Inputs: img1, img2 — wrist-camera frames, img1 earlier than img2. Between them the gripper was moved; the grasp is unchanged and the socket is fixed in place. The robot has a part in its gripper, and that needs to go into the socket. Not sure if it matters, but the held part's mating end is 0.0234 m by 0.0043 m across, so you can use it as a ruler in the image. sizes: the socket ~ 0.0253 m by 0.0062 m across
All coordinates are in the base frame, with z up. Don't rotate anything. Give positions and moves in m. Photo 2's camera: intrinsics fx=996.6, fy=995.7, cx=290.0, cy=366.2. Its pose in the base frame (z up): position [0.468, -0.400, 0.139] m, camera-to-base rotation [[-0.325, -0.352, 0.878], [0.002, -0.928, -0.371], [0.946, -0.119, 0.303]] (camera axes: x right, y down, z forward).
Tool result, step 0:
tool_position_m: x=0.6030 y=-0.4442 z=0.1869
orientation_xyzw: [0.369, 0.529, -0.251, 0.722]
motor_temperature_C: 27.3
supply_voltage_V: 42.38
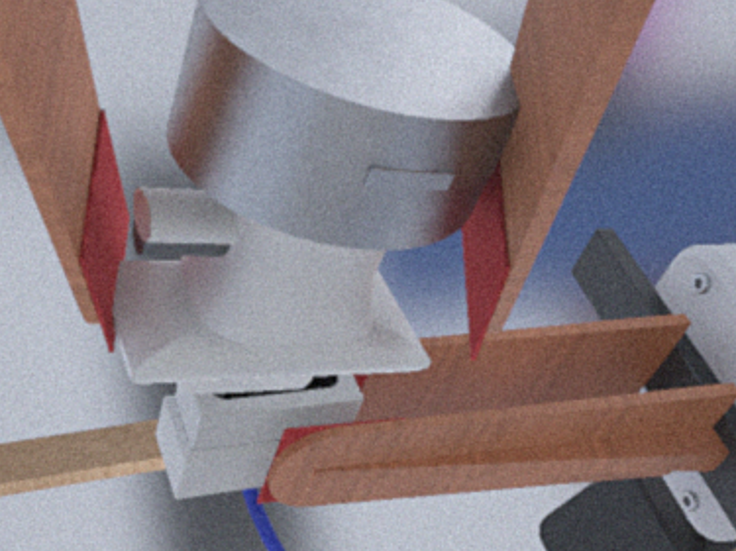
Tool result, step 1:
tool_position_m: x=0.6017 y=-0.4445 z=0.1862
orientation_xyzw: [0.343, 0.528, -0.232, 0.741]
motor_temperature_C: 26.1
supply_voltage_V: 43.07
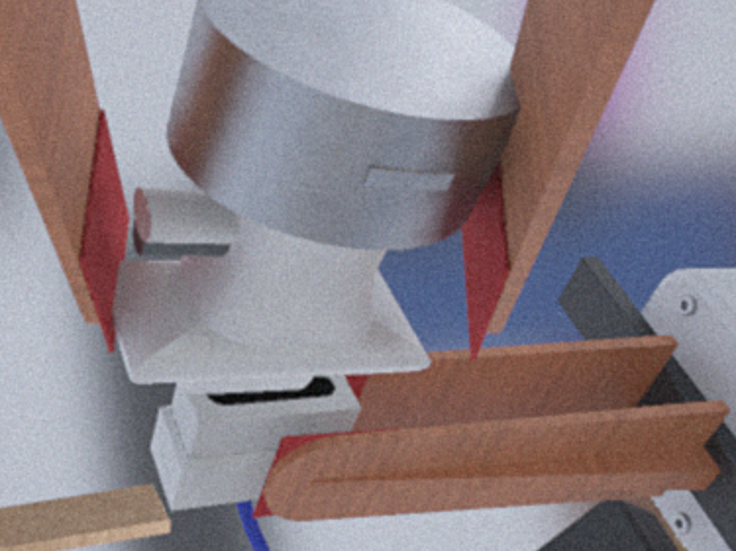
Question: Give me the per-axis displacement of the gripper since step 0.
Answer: x=-0.0013 y=-0.0003 z=-0.0007

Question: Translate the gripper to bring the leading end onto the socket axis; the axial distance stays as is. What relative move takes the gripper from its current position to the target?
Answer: x=0.0106 y=0.0034 z=0.0118
